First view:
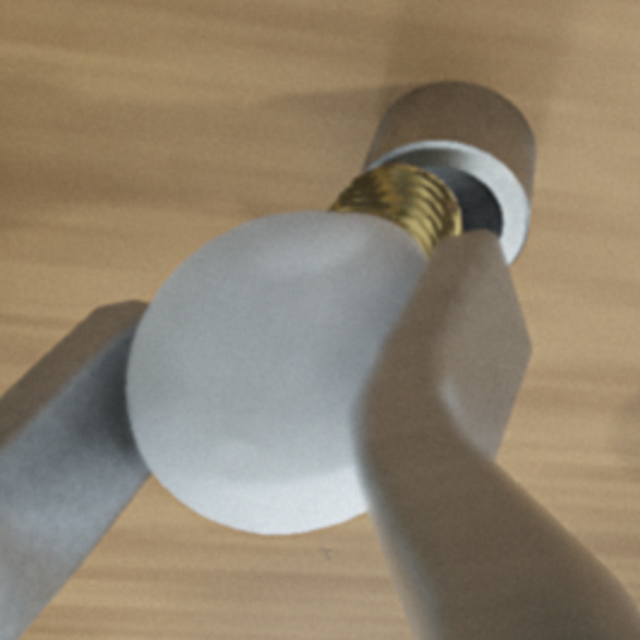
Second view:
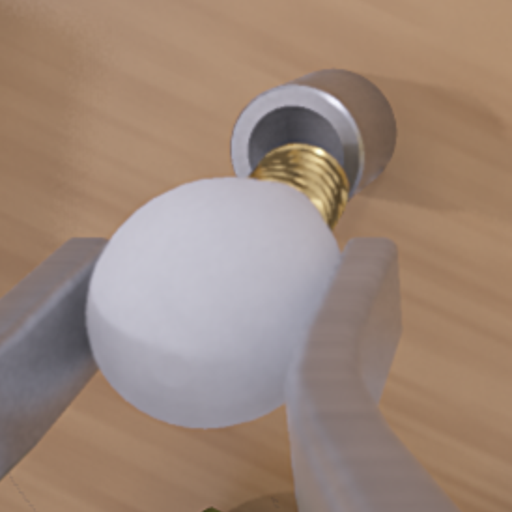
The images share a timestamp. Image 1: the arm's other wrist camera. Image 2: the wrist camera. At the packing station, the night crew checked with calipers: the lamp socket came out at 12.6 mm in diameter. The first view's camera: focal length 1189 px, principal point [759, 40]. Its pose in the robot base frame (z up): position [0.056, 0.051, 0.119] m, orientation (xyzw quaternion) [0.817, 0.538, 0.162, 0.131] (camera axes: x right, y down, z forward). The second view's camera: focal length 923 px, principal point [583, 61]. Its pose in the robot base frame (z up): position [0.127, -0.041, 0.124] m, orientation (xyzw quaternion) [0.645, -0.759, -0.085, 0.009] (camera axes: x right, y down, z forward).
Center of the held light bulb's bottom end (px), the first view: [402, 218]
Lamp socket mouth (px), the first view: [439, 221]
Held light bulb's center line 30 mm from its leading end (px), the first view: [280, 396]
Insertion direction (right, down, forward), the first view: [-0.12, -0.39, 0.91]
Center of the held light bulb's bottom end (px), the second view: [302, 186]
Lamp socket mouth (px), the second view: [295, 154]
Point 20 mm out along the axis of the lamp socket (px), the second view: [218, 200]
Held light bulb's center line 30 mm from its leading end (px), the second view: [206, 321]
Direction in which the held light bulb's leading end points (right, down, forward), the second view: [0.00, -0.28, 0.96]
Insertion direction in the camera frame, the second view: [0.10, -0.14, 0.99]
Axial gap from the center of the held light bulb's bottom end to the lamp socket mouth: 3 mm
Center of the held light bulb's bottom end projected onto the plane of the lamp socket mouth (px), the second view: [313, 179]
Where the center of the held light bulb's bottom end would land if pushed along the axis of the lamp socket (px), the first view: [407, 200]
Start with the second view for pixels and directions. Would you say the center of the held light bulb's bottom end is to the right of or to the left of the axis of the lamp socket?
Right
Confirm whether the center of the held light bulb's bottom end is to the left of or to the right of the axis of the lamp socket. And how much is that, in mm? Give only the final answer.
Right, 2 mm
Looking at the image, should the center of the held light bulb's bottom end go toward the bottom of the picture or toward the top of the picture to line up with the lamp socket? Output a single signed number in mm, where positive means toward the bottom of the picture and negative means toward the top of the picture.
-3
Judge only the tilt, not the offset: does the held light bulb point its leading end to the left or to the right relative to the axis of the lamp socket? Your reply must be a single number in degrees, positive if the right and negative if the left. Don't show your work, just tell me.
-5
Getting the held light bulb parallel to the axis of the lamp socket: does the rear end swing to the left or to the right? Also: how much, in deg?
Left, 5°
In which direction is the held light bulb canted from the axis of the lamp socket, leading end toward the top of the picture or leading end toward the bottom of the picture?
Up
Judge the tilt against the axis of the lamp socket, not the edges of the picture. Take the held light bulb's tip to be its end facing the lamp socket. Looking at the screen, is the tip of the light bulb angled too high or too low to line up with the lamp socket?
Too high
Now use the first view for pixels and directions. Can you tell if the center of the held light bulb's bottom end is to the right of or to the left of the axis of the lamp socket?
Left
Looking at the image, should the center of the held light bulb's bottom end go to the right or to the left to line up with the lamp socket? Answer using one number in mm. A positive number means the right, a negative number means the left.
4
